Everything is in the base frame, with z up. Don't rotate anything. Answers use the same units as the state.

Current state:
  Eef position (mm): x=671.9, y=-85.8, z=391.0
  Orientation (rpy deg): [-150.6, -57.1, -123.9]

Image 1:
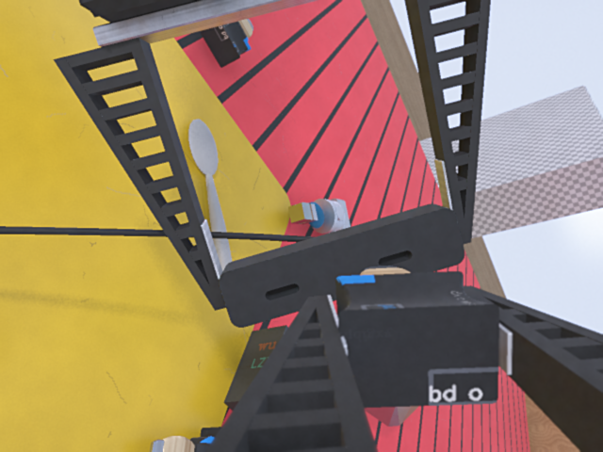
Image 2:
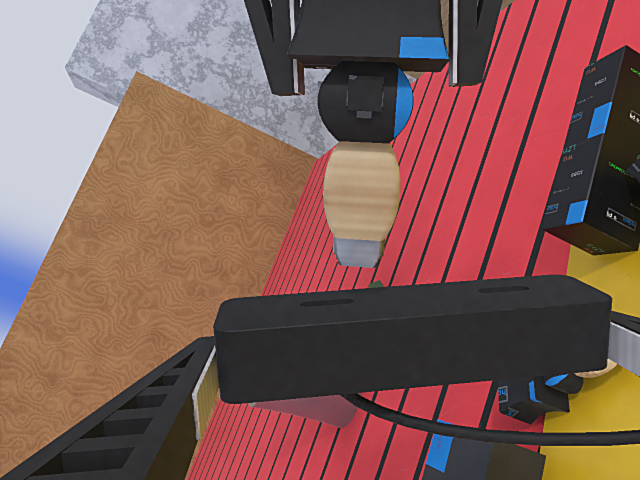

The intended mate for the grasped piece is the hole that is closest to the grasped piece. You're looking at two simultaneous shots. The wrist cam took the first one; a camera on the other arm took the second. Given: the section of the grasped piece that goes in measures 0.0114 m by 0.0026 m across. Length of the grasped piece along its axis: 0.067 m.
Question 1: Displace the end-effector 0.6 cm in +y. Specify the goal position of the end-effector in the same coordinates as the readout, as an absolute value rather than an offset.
x=671.9, y=-79.8, z=391.0
